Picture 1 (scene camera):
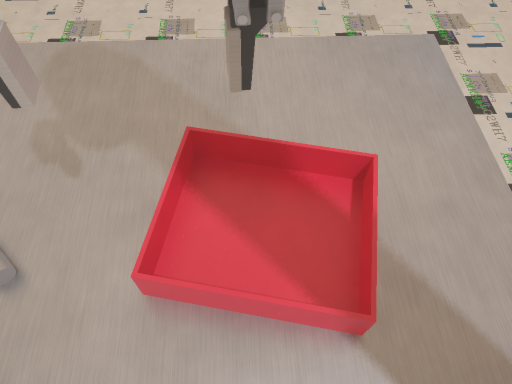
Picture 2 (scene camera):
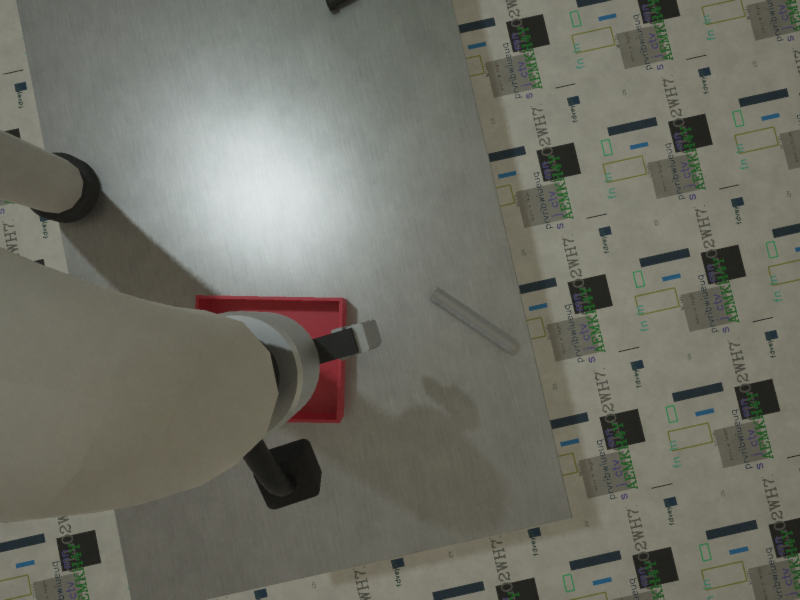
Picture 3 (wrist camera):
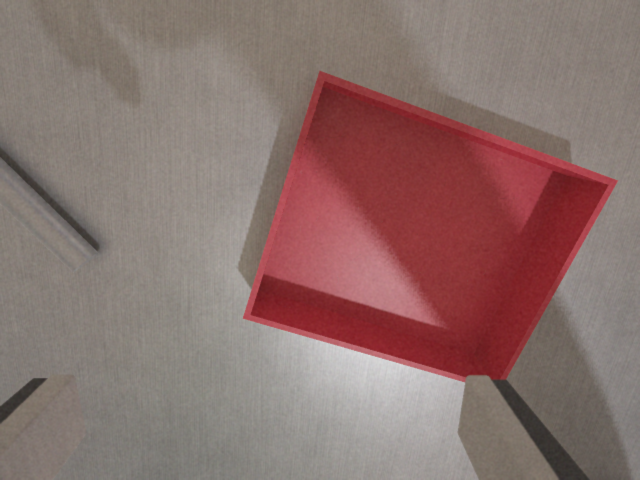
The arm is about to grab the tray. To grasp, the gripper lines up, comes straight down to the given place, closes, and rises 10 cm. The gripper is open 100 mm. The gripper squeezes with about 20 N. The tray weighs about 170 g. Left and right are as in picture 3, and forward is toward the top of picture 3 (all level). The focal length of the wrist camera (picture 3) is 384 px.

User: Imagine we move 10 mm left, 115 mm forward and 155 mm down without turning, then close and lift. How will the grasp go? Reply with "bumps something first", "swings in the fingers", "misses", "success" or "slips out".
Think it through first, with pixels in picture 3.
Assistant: Open fingertips: [185, 38] and [364, 41]
Their height above the table: 22 mm
Way in: clear.
Between the pads: nothing. They close 9 mm to the side of it.
Answer: misses
